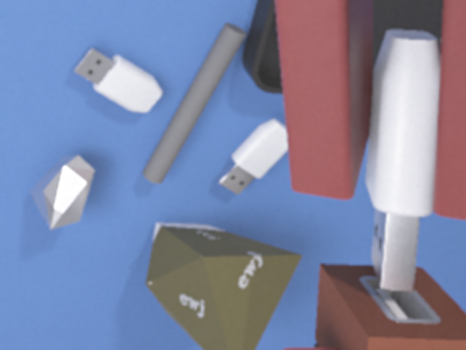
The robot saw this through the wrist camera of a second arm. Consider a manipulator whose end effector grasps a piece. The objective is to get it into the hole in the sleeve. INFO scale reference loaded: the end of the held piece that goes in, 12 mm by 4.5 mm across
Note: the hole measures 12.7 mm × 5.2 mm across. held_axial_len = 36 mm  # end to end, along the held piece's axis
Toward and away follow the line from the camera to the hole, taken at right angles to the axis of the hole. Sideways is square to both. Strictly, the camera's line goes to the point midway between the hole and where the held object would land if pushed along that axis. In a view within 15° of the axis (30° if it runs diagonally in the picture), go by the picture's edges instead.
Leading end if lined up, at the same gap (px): (399, 286)
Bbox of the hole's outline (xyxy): [365, 279, 434, 320]
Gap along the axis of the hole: 2 mm
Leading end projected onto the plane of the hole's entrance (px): (390, 286)
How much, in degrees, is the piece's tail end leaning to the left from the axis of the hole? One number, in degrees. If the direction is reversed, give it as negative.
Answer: 0
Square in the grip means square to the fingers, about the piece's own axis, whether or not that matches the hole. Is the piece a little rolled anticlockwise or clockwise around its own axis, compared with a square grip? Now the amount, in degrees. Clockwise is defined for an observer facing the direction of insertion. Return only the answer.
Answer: 13° anticlockwise
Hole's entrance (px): (398, 298)
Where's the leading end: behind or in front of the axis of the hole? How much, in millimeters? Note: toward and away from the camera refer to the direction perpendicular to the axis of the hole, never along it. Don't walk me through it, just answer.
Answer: 4 mm behind
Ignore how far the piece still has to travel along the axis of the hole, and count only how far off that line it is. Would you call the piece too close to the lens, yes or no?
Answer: No
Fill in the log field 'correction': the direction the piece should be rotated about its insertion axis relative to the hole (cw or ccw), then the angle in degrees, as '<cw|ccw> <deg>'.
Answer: ccw 13
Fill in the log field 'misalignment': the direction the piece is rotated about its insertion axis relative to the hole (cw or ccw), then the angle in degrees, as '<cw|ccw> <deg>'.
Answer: cw 13
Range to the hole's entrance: 13.3 cm
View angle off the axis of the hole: 67°
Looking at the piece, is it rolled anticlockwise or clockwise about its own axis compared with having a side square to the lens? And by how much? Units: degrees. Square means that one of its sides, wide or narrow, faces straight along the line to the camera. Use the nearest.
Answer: 9° anticlockwise
